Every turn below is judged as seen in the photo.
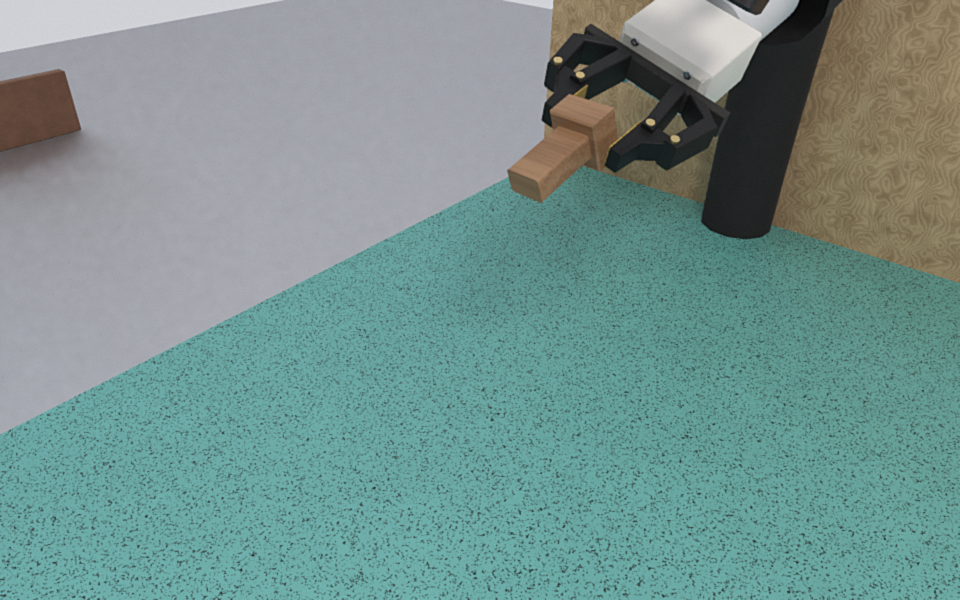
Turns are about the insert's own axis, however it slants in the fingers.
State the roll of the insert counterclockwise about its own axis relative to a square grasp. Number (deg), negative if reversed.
20.0
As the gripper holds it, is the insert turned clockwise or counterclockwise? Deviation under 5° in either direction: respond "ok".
Counterclockwise
